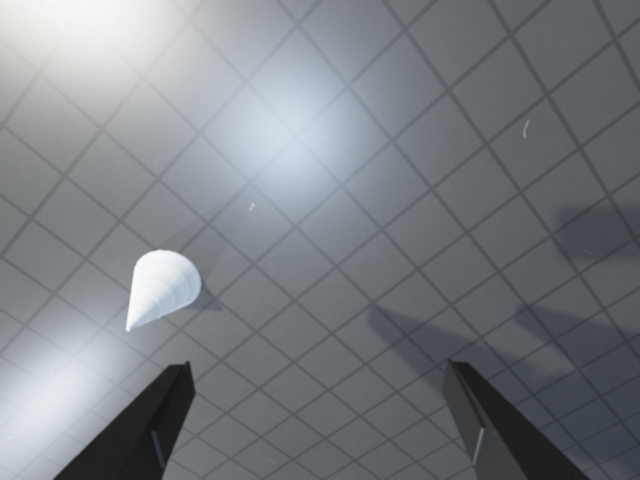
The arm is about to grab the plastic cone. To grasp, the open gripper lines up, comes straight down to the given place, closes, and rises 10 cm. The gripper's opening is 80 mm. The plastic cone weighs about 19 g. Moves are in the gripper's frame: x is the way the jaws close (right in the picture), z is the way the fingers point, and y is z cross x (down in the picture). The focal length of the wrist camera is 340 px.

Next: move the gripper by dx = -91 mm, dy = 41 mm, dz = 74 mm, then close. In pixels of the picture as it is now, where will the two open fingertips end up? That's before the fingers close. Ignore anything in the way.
(86, 334) and (228, 333)

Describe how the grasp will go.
The fingers miss it, and close on air.

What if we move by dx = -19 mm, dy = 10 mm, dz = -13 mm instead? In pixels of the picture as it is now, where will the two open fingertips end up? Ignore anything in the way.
(116, 437) and (389, 434)

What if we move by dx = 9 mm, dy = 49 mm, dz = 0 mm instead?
(236, 477) and (450, 474)
